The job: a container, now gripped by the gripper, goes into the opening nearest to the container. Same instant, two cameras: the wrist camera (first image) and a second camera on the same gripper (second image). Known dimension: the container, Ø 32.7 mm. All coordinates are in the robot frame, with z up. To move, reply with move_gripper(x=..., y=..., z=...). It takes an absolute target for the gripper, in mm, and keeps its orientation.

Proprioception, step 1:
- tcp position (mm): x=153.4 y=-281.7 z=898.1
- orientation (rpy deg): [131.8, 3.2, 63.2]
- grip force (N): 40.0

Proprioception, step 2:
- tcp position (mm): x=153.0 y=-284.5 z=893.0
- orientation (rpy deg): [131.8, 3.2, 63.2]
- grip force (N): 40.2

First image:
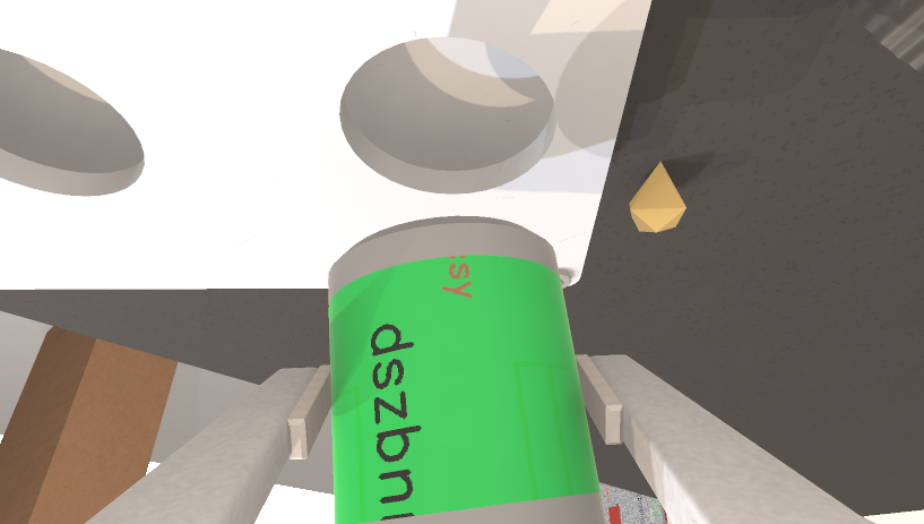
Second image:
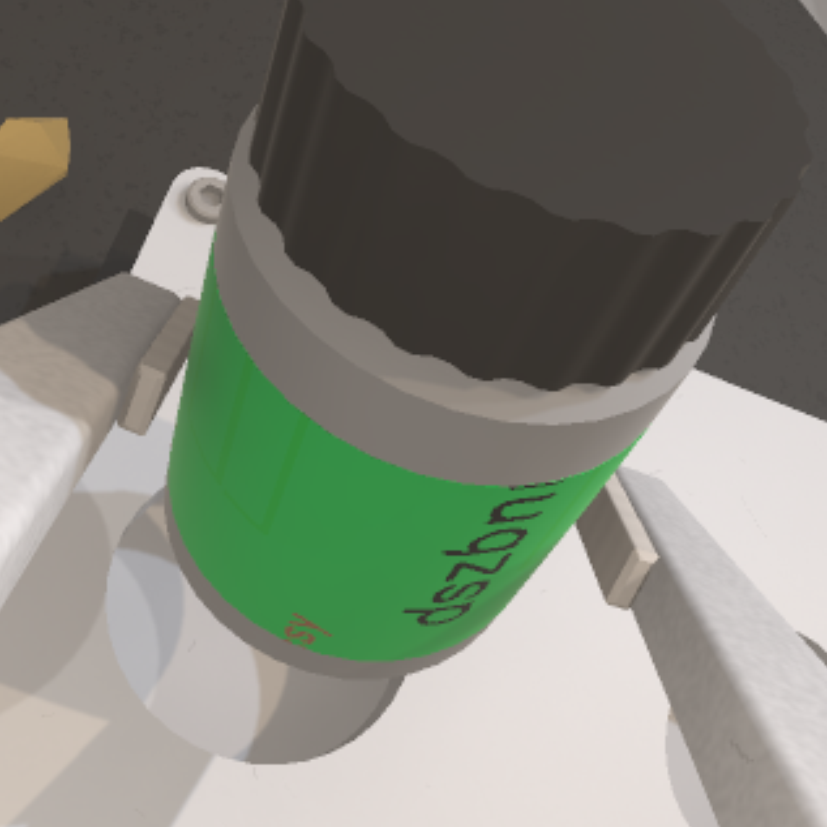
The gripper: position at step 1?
x=153.4 y=-281.7 z=898.1
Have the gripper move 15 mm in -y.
move_gripper(x=153.0, y=-299.5, z=893.0)
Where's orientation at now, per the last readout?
[131.8, 3.2, 63.2]
